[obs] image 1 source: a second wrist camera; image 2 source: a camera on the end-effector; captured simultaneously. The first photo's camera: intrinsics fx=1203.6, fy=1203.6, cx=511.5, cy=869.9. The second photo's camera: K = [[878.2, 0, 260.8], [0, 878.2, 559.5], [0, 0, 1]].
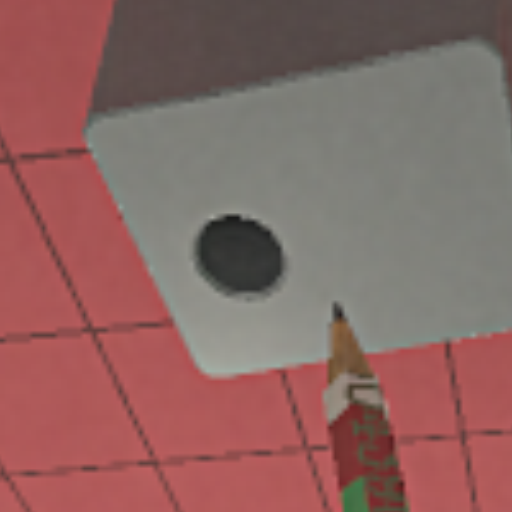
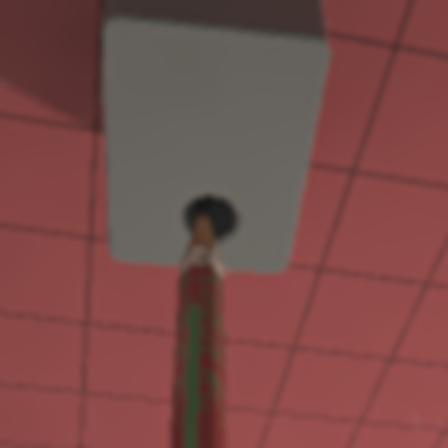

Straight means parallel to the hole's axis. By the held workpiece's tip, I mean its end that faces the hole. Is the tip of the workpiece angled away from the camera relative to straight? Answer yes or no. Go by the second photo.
yes
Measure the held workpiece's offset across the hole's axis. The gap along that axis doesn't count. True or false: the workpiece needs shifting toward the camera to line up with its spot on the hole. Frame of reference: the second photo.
False
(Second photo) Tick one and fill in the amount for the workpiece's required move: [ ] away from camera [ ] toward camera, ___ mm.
Away from camera, 17.9 mm
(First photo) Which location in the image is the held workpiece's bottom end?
(336, 305)
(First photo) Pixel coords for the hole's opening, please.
(240, 258)
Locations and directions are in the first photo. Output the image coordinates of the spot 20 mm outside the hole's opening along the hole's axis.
(228, 346)
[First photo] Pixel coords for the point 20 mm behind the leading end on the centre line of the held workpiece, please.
(353, 393)
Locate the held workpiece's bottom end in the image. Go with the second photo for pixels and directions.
(202, 211)
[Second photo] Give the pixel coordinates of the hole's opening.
(209, 220)
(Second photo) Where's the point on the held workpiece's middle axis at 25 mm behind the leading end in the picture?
(201, 275)
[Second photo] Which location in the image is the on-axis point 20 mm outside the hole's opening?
(210, 278)
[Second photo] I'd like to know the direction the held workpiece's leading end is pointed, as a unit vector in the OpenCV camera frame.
[-0.03, -0.76, 0.65]
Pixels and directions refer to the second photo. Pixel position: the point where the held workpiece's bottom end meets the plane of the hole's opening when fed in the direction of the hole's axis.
(202, 155)
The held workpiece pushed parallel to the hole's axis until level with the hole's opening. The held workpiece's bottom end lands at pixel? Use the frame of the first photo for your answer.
(342, 222)
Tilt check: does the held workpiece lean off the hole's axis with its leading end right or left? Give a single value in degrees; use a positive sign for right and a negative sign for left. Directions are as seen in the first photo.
-9
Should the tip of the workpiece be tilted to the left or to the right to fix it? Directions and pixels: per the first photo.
The tip should be tilted to the right.
